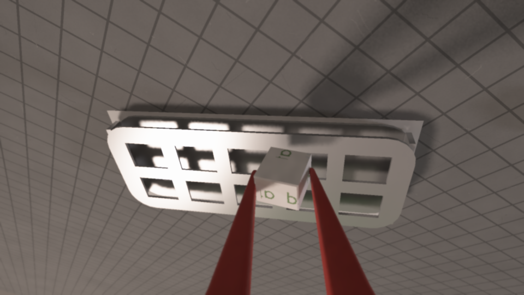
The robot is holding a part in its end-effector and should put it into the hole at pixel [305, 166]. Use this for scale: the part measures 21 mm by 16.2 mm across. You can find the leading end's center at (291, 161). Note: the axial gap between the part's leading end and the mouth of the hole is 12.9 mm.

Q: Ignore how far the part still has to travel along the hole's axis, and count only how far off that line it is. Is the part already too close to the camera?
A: Yes
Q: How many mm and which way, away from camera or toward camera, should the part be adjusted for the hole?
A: 12.3 mm away from the camera.
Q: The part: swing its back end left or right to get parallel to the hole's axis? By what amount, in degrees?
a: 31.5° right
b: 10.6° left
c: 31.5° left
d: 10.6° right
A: d
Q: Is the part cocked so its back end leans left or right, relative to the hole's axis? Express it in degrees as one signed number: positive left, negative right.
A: 10.6
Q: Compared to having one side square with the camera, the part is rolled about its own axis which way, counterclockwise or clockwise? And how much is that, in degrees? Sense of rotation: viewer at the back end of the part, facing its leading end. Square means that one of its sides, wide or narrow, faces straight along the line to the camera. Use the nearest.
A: 20.1° counterclockwise
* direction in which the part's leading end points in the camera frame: [0.36, -0.60, 0.72]
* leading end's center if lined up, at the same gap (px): (303, 181)
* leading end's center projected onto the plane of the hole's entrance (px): (294, 146)
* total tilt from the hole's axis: 10.9°
